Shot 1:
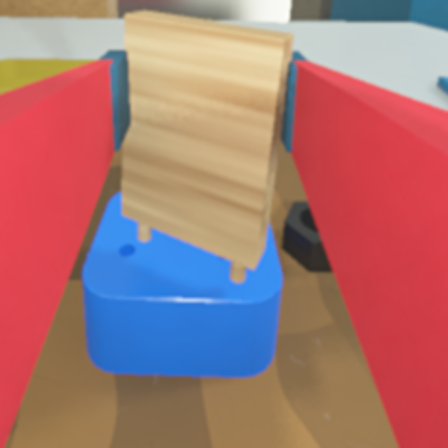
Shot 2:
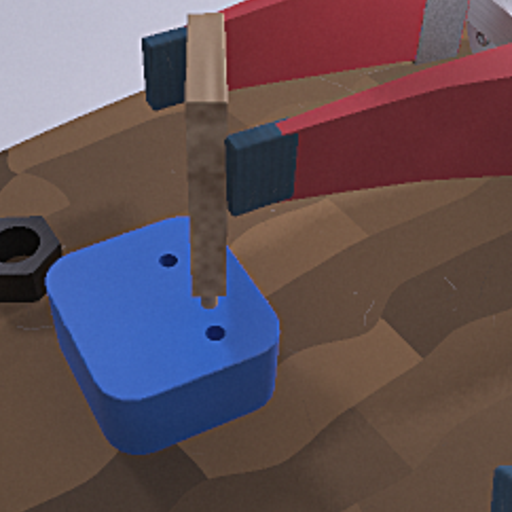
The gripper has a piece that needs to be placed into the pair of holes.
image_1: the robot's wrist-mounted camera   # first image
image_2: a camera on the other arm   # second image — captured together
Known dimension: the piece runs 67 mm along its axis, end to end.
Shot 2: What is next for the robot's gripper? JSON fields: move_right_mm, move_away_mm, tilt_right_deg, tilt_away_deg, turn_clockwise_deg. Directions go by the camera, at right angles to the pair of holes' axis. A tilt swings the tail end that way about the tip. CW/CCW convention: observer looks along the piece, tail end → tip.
{"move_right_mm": -5.1, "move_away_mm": -6.8, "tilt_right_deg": 0, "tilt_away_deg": -2, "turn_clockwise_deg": -26}
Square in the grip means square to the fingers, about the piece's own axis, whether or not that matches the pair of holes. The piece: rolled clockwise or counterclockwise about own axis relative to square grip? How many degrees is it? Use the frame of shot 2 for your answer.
clockwise, 26°
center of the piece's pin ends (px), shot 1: [188, 257]
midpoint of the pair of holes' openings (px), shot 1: [175, 251]
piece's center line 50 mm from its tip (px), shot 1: [200, 91]
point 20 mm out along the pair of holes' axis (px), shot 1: [176, 194]
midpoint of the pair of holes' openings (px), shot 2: [191, 295]
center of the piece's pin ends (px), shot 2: [209, 265]
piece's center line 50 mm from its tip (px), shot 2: [207, 115]
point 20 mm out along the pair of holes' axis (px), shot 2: [189, 243]
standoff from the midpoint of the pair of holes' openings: 4.5 mm
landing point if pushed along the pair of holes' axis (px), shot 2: [209, 277]
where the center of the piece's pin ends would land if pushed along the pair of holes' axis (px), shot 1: [188, 270]
